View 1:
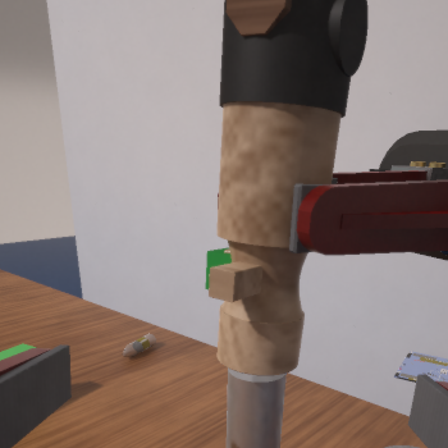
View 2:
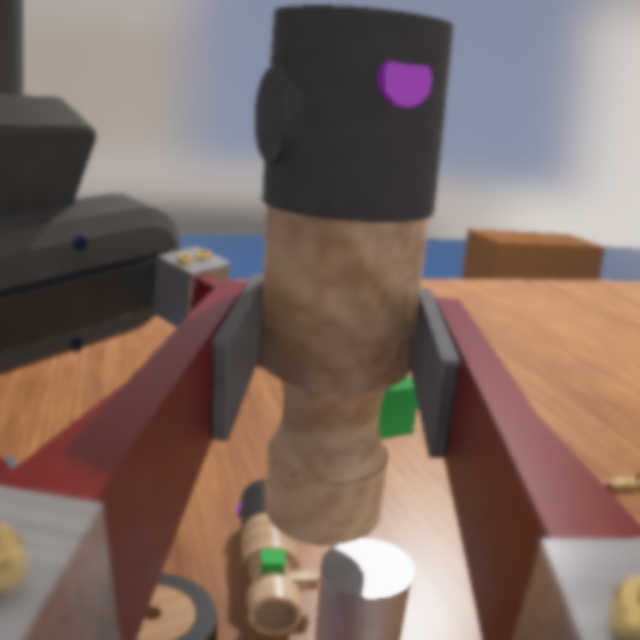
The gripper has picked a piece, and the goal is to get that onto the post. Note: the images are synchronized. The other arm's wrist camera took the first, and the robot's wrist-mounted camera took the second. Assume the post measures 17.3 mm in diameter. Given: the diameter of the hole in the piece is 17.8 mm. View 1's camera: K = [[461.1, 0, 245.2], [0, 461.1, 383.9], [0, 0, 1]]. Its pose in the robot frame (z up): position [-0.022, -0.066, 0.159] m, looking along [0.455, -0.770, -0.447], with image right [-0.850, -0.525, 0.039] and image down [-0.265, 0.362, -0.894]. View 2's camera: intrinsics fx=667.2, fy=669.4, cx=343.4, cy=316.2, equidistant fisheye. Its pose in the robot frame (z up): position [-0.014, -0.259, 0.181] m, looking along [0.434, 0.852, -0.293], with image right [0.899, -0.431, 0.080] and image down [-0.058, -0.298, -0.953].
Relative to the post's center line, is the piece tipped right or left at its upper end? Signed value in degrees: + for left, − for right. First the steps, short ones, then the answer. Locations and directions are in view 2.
Leading end at [323, 510]
50 mm back along its center line: [344, 248]
If it were straight, that would be at [344, 245]
The difference has a component of 0.9 px right
At about 6.29 px/mm, that's 0.9 / 6.29 = 0.1 mm
Its upper end leans asin(0.1 / 50) = 0° that way
Final answer: 0
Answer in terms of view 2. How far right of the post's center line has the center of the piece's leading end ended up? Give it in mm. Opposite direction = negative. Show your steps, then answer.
Leading end at [323, 510], post at [367, 566]
Gap along the axis ≈ 7.8 mm
Pushed straight on, it lands at [320, 543]
Its miss has a component of 48.8 px left
Scale that way ≈ 5.29 px/mm
Offset = 48.8 / 5.29 = 9.2 mm
Final answer: -9.2
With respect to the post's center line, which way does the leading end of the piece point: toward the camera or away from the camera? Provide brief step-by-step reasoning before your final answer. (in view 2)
Leading end at [323, 510]
50 mm back along its center line: [344, 248]
If it were straight, that would be at [344, 245]
The difference has a component of 3.0 px toward the camera
At about 1.24 px/mm, that's 3.0 / 1.24 = 2.4 mm
Its upper end leans asin(2.4 / 50) = 3° that way, so its leading end points away from the camera
Final answer: away
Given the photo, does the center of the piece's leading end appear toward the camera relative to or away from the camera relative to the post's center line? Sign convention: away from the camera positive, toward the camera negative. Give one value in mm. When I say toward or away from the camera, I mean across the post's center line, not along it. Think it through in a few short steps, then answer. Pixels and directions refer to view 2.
View 2: leading end at [323, 510], post at [367, 566]
View 1: leading end at [257, 359], post at [257, 369]
Let g be the gap along the axis, d the offset away from view 2's camera, and s the offset to the right in view 2
s ≈ -9.2 mm
In view 2 it looks 9.5 mm out along the axis: 0.79 g + 0.62 d + 0.03 s = 9.5
In view 1 it looks 2.6 mm out along the axis: 0.91 g - 0.22 d + 0.35 s = 2.6
Solving: g = 7.8 mm, d = 5.8 mm
Final answer: 5.8
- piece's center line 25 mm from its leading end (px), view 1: [266, 264]
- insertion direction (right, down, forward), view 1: [-0.04, 0.89, 0.45]
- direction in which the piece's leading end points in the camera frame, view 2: [-0.08, 0.94, 0.34]
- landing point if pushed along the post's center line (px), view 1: [256, 385]
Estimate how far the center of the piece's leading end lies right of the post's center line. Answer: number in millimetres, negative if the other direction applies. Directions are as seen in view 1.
-0.1
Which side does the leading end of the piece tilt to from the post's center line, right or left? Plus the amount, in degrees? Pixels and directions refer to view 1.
left, 2°
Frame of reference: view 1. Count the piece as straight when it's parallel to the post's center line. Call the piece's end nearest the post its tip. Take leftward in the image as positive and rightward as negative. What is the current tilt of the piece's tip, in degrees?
2°
